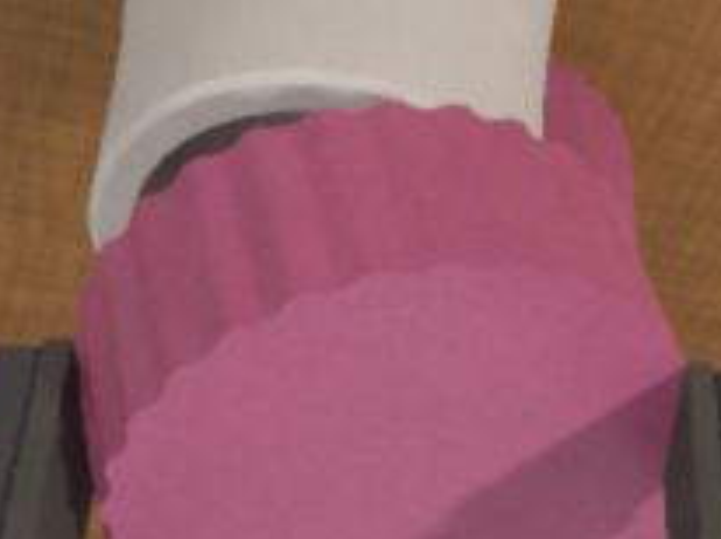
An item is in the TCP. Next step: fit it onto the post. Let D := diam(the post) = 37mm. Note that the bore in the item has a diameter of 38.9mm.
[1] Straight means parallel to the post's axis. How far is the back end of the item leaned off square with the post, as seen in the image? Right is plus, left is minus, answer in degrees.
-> 15°

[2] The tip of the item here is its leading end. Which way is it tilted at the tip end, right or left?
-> left

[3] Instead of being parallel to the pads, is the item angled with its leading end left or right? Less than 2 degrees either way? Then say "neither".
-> Left
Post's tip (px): [319, 253]
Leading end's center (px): [361, 322]
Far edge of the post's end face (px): [310, 390]
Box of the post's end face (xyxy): [97, 83, 535, 391]
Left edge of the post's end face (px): [97, 230]
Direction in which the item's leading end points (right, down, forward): [-0.29, -0.78, 0.56]
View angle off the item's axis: 48 degrees
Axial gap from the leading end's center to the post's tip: 7.2 mm
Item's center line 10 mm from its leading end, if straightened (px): [354, 420]
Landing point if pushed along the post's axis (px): [365, 257]
